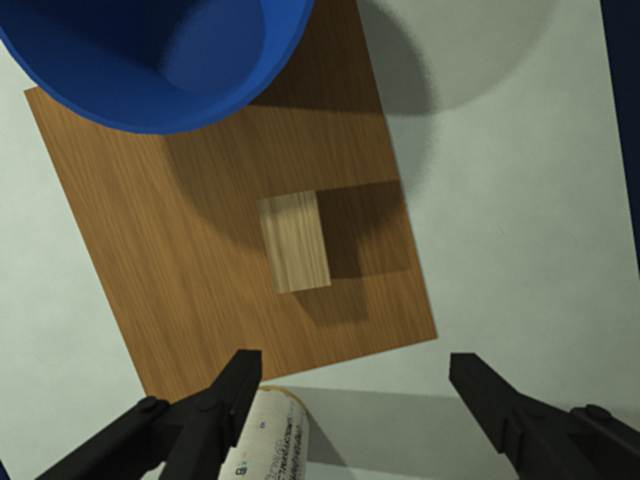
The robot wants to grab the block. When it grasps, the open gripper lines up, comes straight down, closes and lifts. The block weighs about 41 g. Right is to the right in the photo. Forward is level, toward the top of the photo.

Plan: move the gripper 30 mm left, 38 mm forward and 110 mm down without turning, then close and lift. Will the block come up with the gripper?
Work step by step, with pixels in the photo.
Open fingertips: [253, 226] and [345, 226]
Their height above the table: 6 mm
Way in: clear.
The fingers overlap it by 23 mm from their tips.
Width at the pads: 38 mm
Once gripped, the pads press on it about 10° from head-on.
Weight: about 41 g
Center of mass: [296, 240], 9 mm horizontally from the middle of where it's gripped
The pads can hold that.
Answer: Yes

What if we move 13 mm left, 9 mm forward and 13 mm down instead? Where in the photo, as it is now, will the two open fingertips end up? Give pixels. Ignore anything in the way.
[237, 323] and [403, 325]

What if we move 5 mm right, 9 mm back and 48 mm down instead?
[292, 325] and [417, 327]
